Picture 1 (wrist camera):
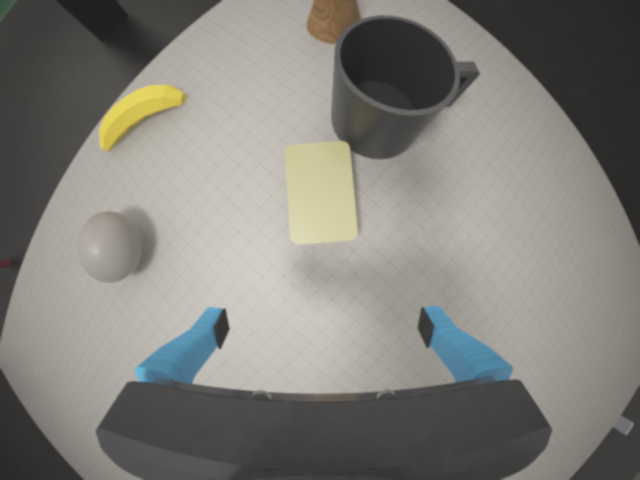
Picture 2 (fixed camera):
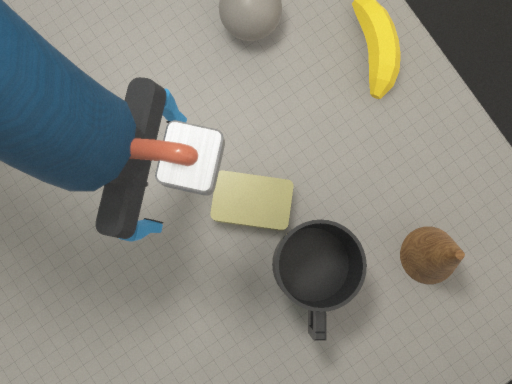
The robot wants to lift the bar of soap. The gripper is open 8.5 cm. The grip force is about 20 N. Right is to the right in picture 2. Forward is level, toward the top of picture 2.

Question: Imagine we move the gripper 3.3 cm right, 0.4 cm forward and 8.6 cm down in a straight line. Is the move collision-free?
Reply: Yes
